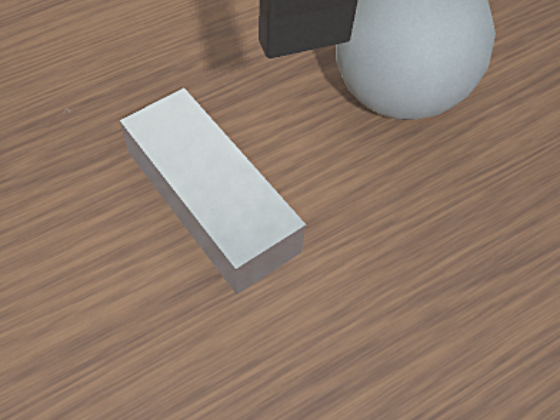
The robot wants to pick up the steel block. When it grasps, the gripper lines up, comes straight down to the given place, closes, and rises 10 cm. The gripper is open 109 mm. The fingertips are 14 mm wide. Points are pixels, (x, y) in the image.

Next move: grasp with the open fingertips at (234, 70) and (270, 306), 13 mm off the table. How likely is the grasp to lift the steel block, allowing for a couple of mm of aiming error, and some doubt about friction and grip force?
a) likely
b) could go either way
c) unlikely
b
